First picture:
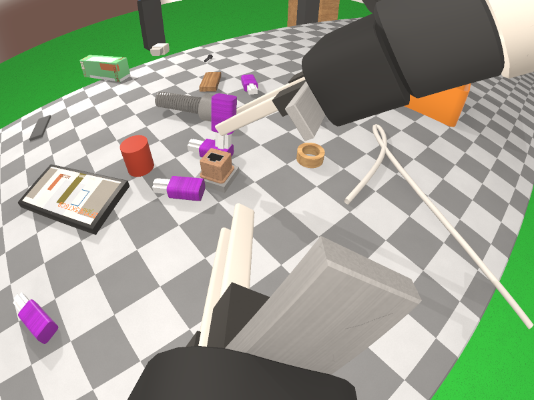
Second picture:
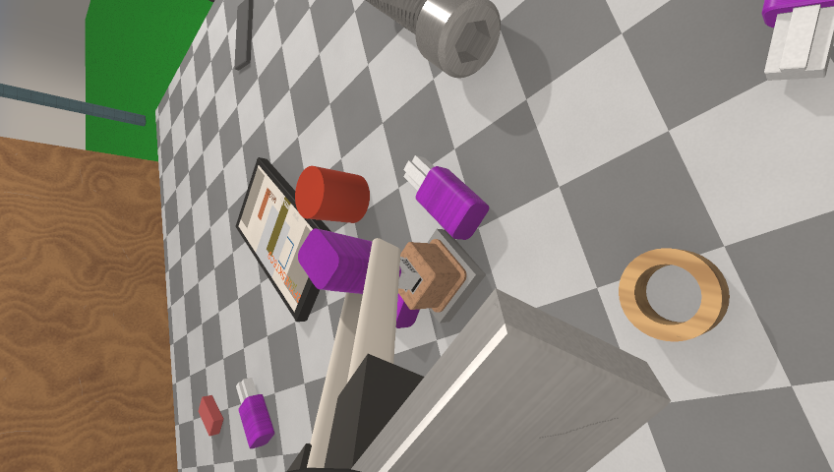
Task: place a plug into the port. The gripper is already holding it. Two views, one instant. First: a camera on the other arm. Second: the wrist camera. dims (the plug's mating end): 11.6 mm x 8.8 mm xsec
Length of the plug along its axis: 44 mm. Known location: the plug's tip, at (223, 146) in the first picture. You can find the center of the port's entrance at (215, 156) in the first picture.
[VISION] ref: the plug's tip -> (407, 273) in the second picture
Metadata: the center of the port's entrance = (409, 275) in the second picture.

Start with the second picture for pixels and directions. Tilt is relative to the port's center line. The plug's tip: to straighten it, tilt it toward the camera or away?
Toward, by 7°.
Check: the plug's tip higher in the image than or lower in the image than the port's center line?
Higher
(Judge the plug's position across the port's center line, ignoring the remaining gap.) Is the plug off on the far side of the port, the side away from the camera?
No
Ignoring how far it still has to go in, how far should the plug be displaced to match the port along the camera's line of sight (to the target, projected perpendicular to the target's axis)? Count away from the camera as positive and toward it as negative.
+8 mm
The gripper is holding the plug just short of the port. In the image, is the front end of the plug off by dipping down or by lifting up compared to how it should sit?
down
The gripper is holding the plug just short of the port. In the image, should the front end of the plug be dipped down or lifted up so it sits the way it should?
up
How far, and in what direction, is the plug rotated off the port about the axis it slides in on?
5 degrees counterclockwise
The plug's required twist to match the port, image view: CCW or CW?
CW
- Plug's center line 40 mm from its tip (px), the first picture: (224, 101)
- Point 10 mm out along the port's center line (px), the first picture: (214, 147)
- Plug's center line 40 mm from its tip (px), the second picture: (326, 259)
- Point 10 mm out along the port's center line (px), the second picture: (391, 275)
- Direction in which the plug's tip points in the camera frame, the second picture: [0.61, 0.17, 0.77]
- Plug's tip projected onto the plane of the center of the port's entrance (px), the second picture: (423, 273)
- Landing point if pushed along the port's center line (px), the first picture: (223, 154)
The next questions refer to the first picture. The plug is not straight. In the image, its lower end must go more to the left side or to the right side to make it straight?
right
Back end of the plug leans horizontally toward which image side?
Right
